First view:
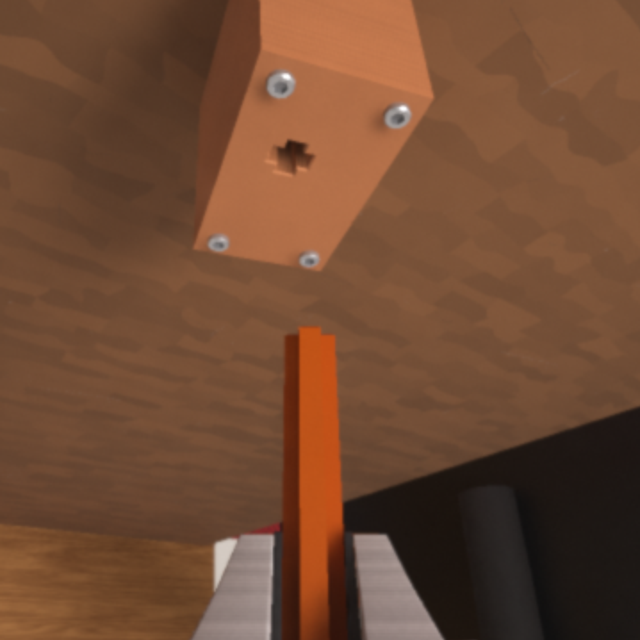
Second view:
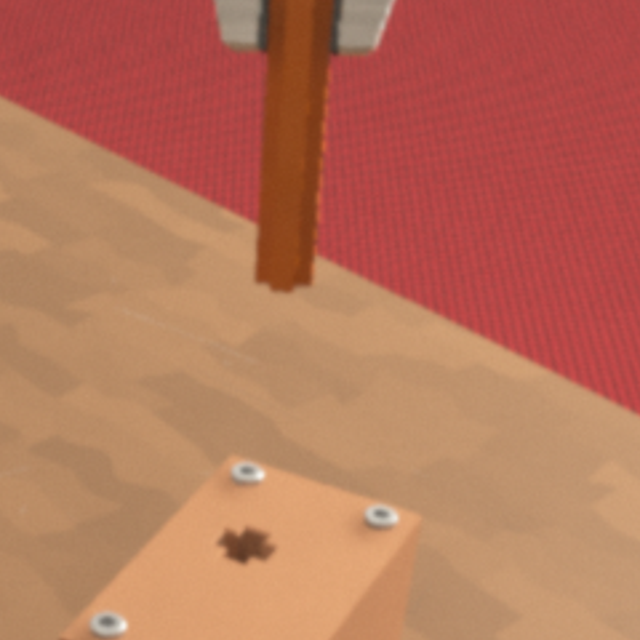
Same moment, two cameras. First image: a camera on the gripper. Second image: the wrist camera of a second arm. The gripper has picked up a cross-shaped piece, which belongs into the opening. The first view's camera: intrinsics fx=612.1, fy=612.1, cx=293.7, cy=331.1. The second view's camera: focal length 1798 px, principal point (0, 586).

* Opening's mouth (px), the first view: (290, 158)
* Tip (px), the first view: (309, 338)
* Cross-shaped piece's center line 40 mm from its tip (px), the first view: (313, 577)
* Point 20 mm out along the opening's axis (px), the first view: (294, 230)
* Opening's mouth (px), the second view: (244, 544)
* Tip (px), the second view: (283, 282)
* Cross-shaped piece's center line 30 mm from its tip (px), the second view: (296, 88)
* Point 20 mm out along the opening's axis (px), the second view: (255, 443)
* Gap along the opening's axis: 47 mm
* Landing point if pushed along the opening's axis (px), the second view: (255, 534)
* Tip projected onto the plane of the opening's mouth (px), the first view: (297, 146)
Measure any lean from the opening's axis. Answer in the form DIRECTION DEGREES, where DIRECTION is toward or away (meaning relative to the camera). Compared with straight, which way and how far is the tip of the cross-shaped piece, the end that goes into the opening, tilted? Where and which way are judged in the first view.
away 3
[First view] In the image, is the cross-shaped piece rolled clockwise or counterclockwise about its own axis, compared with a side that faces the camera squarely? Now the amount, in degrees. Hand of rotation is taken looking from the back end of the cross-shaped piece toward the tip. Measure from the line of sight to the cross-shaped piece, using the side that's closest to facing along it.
Clockwise, 2°
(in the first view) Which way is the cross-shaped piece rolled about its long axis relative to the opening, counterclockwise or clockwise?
Counterclockwise
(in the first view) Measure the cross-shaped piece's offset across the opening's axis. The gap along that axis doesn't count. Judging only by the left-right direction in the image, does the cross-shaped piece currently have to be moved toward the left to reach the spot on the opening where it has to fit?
Yes
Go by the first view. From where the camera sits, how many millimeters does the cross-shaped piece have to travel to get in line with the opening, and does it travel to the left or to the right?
2 mm, to the left
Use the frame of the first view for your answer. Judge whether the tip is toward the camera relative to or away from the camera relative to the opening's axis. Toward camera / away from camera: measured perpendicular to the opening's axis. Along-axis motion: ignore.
Toward
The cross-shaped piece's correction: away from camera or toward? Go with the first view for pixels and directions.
Away from the camera.
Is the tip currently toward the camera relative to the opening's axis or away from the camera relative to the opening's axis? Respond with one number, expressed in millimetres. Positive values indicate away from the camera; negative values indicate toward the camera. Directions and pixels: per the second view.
3
